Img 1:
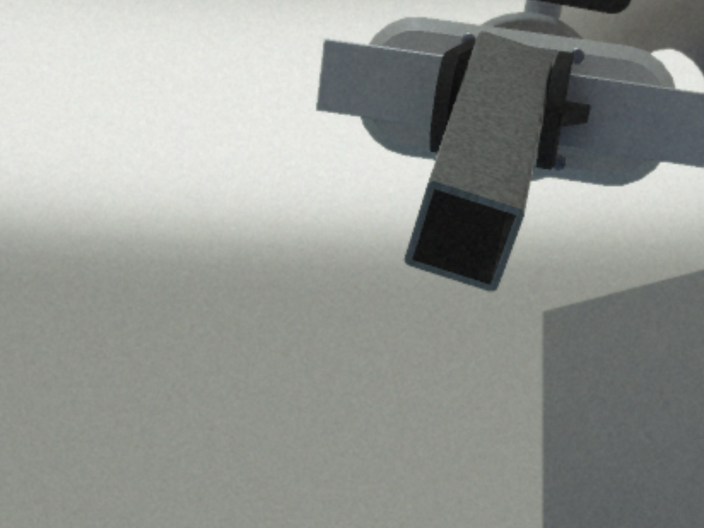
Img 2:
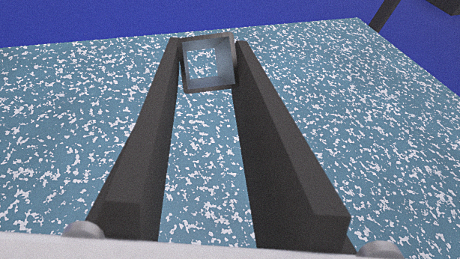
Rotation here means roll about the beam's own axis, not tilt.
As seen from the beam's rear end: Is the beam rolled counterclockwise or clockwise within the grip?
Counterclockwise

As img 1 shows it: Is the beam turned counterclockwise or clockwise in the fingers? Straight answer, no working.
Clockwise
